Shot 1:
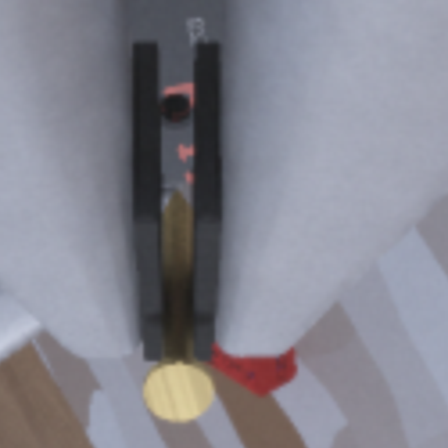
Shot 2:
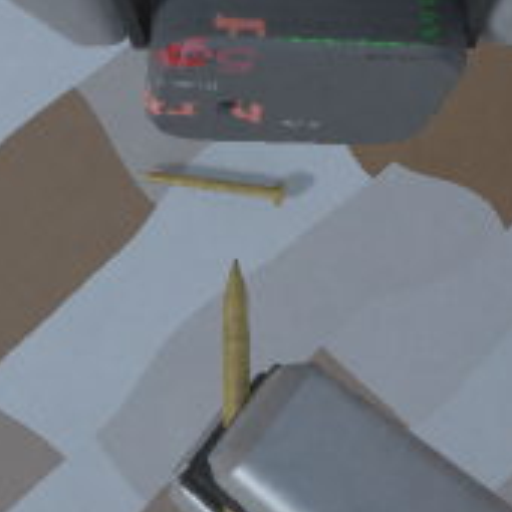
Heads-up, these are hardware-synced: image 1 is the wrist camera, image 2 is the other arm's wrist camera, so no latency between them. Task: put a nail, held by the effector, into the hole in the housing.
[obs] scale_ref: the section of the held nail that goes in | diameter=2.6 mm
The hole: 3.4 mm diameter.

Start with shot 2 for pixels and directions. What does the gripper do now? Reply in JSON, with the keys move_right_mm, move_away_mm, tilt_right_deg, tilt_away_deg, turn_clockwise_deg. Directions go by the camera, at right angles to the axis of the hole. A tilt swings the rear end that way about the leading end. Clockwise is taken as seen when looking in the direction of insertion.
{"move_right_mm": 0.2, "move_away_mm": -0.1, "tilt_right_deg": 0, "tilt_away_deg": 0, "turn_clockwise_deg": 0}
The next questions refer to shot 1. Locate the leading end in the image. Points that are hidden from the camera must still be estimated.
[177, 190]
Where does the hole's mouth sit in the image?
[175, 110]
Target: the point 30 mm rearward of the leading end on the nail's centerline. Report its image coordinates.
[178, 375]
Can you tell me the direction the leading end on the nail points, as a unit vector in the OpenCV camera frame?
[-0.04, -0.58, 0.82]
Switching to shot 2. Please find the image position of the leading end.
[235, 259]
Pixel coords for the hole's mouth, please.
[236, 108]
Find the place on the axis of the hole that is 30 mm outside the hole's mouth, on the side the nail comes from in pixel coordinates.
[237, 400]
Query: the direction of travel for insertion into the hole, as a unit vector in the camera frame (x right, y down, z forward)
[-0.04, -0.92, 0.40]
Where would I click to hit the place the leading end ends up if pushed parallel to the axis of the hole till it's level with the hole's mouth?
[234, 108]
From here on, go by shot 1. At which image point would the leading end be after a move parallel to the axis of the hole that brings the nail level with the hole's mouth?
[176, 111]
